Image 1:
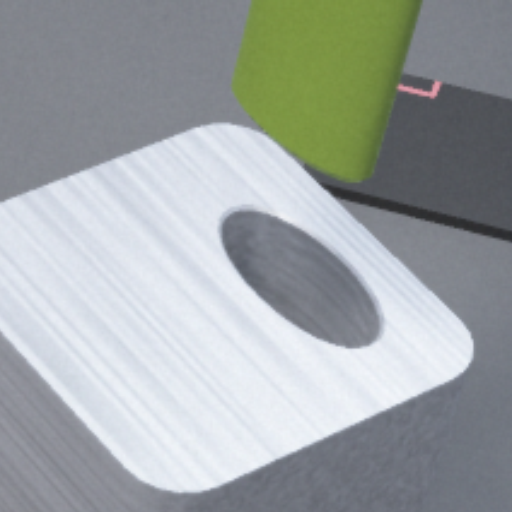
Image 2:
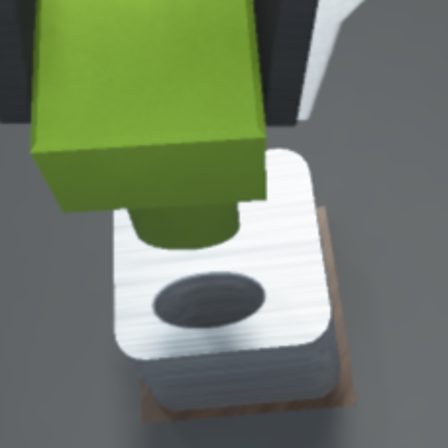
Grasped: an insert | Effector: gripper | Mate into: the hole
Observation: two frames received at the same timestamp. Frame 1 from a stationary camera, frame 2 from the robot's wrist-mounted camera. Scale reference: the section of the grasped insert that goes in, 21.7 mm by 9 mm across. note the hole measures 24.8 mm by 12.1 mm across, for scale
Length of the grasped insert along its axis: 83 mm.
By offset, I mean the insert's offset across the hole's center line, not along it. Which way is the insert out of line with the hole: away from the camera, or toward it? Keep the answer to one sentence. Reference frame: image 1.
It is out of line toward the camera.
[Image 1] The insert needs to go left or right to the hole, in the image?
Right
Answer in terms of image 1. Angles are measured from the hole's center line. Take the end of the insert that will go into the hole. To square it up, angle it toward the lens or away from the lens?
Away from the lens
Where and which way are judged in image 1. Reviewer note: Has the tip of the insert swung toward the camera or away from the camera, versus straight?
The tip has swung 10° toward the camera.
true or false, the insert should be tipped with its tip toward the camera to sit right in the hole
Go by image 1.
false
